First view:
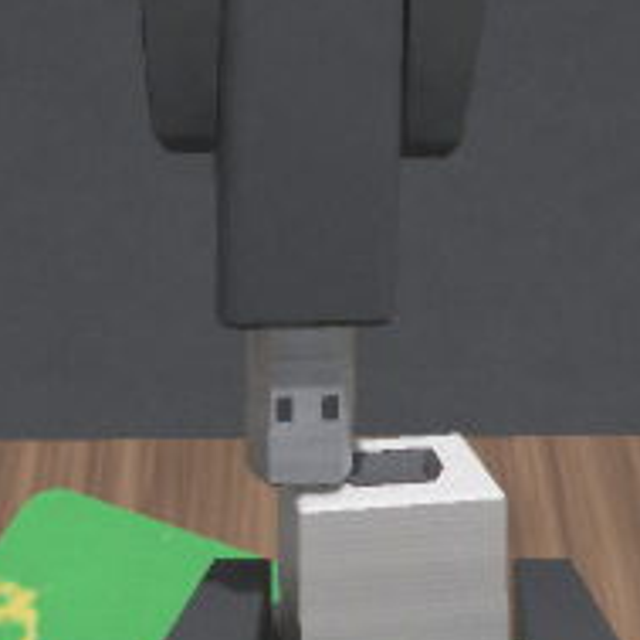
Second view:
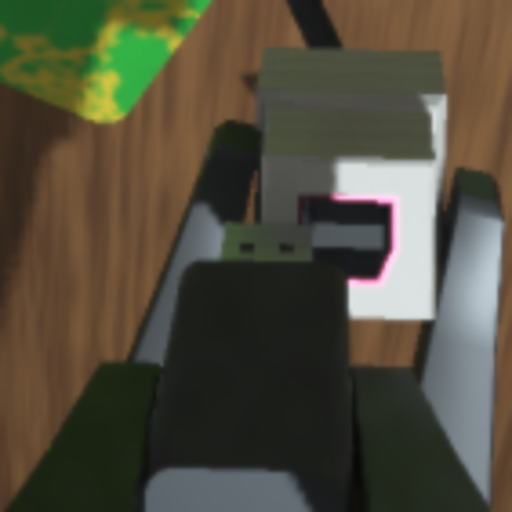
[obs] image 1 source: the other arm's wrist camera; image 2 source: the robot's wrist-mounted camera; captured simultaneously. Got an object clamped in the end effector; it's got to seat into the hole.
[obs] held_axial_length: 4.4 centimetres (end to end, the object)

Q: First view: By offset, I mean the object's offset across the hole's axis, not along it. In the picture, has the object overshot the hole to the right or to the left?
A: It has overshot to the left.

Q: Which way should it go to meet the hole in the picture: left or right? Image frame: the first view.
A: Right

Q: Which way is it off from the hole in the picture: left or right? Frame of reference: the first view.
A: Left

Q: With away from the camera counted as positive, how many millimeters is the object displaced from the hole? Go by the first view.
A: -2.9 mm

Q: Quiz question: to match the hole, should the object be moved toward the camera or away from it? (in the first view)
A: Away from it

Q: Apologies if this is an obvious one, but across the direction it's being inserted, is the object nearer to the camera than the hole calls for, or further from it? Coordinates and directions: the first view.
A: nearer
